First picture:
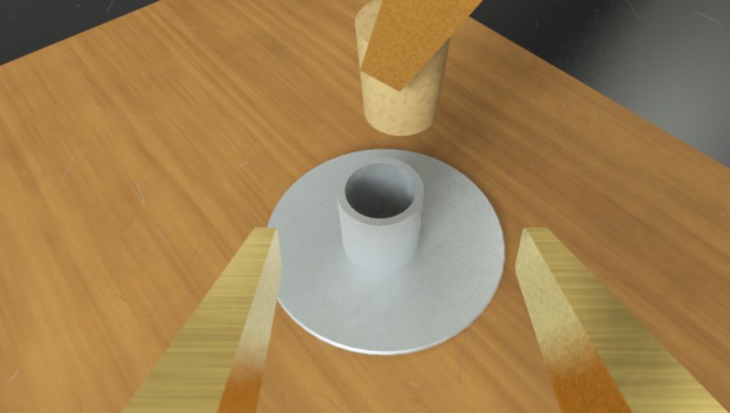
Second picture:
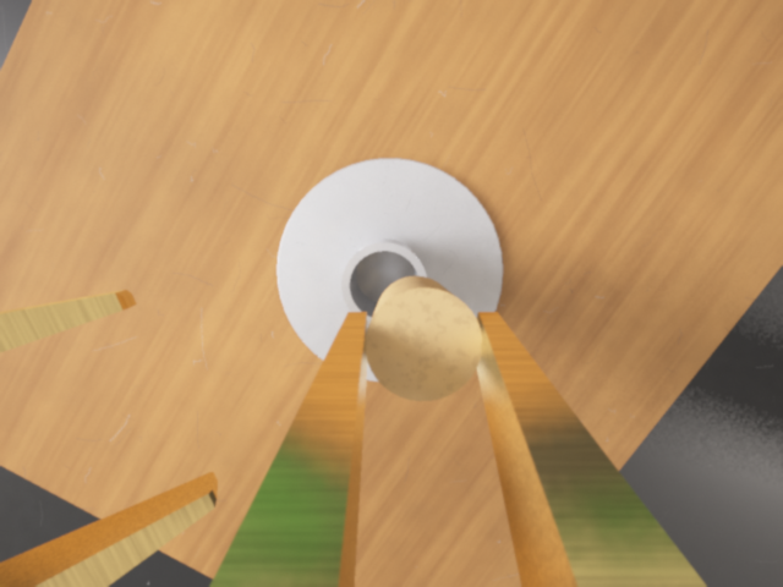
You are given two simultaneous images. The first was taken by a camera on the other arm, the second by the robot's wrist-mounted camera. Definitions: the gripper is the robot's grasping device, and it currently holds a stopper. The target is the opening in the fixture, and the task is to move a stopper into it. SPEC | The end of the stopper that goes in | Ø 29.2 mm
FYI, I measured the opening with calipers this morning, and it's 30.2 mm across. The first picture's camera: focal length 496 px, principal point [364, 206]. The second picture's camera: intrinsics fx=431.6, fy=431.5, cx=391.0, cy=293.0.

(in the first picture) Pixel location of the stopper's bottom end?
[400, 109]

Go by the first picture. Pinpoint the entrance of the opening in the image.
[380, 189]

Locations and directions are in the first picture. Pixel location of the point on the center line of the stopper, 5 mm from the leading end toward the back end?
[401, 99]

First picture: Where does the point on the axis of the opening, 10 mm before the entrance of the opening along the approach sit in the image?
[380, 174]

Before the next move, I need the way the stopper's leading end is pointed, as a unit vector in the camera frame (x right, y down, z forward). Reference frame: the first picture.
[0.03, 0.59, 0.80]

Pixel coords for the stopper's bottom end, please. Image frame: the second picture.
[415, 315]

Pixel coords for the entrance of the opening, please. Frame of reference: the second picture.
[384, 285]

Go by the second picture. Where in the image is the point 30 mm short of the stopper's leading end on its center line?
[421, 338]

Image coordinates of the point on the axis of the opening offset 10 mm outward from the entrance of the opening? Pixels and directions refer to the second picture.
[384, 289]

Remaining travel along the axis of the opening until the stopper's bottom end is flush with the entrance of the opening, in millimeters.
37 mm

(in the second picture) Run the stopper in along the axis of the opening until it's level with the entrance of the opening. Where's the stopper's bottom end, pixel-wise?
[411, 296]

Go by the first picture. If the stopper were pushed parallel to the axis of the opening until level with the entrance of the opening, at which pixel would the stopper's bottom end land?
[398, 172]

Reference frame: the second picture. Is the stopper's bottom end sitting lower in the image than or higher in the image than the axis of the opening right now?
Lower

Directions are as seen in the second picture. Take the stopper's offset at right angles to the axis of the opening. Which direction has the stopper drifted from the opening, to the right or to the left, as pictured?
It has drifted to the right.

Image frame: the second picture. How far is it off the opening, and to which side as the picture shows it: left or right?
11 mm to the right

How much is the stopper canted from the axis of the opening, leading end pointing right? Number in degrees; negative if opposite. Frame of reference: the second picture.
0
